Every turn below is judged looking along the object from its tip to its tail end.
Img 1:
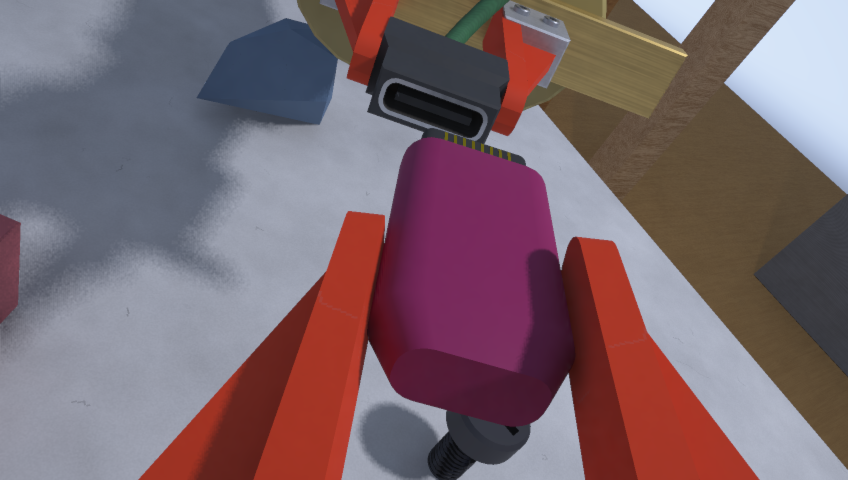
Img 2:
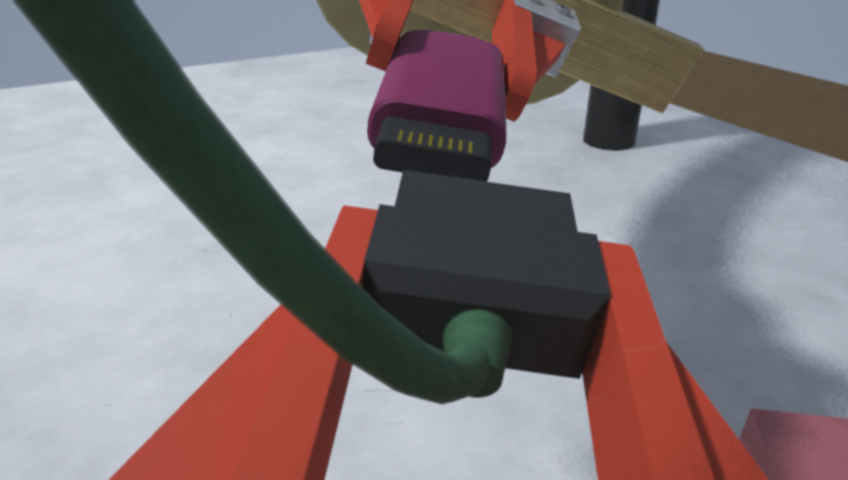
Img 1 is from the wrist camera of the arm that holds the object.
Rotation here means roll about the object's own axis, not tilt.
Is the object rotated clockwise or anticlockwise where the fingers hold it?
Anticlockwise
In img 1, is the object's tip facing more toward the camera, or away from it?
Away
